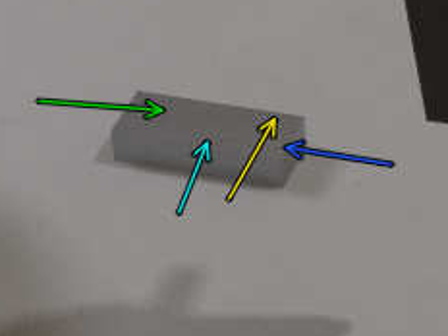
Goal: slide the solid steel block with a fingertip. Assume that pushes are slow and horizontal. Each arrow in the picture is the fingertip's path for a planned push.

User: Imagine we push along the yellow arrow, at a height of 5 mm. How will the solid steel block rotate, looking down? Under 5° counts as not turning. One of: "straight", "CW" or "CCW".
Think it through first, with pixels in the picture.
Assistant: The push goes from [228, 199] to [274, 119].
In the picture, it goes mostly up.
The center of mass is at [208, 138]. Projected to the push's height, it's at [209, 142].
The push's line passes right of the center of mass.
Pushing up, right of the center of mass, turns it counterclockwise.
Answer: CCW
